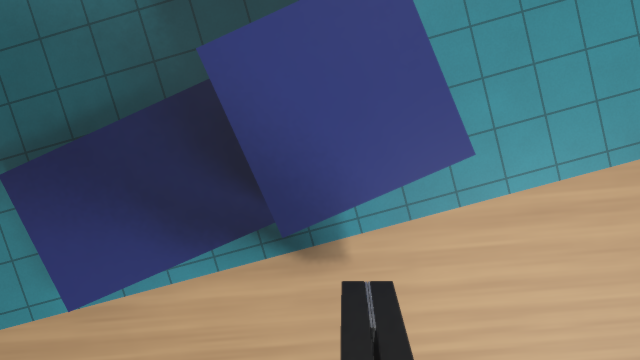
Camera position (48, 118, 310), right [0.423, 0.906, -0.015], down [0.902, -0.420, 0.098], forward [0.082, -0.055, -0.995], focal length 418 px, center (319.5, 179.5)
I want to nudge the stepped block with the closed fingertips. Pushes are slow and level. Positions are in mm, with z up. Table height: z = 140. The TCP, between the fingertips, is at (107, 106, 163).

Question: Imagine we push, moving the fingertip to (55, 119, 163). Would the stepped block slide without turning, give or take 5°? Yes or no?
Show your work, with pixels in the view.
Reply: The push goes from (366, 300) to (337, 155).
In the view, it goes mostly up.
The center of mass is at (281, 132).
The push's line passes right of the center of mass.
Pushing up, right of the center of mass, turns it counterclockwise.
Answer: No

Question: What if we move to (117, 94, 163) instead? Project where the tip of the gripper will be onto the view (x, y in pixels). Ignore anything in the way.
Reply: (346, 336)
